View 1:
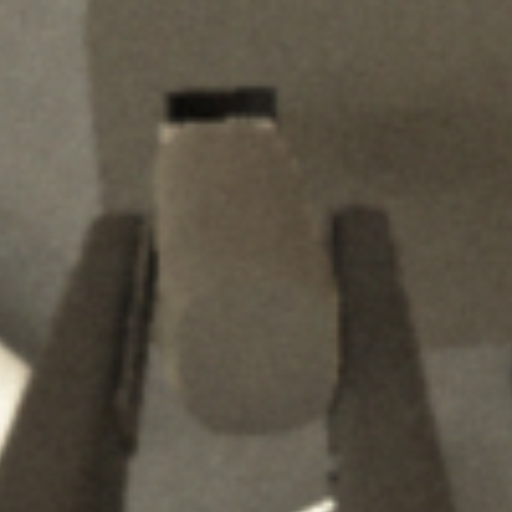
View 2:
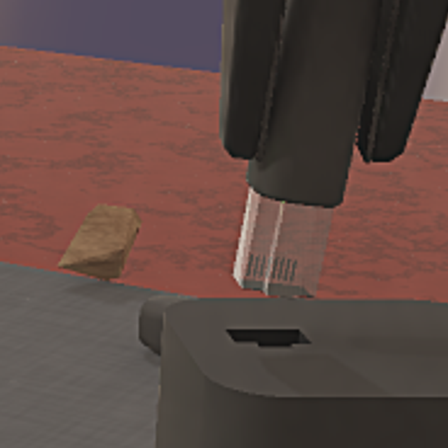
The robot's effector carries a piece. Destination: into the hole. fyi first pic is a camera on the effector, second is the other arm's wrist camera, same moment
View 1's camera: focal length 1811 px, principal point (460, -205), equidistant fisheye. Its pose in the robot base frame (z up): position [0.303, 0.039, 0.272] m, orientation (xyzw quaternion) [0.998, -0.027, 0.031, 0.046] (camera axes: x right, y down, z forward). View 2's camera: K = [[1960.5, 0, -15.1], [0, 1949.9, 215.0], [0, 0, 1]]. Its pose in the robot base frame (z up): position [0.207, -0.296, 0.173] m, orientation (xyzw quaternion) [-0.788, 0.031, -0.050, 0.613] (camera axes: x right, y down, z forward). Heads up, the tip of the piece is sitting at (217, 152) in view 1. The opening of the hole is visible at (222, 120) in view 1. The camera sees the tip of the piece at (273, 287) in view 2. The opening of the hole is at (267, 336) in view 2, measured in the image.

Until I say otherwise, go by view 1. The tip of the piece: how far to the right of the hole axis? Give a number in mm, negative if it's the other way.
0.3
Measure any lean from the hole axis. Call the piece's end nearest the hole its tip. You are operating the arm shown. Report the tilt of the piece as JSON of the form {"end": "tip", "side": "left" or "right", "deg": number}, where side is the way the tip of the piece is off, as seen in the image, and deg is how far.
{"end": "tip", "side": "left", "deg": 7}
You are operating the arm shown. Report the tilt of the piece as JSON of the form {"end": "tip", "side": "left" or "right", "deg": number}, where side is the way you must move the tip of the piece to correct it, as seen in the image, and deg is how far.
{"end": "tip", "side": "right", "deg": 7}
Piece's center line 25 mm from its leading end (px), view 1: (232, 229)
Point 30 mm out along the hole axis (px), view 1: (201, 206)
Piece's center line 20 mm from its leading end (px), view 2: (299, 162)
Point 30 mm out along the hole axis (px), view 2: (282, 148)
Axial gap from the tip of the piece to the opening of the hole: 8.2 mm
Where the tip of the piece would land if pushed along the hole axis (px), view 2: (269, 338)
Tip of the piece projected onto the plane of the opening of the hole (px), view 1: (222, 130)
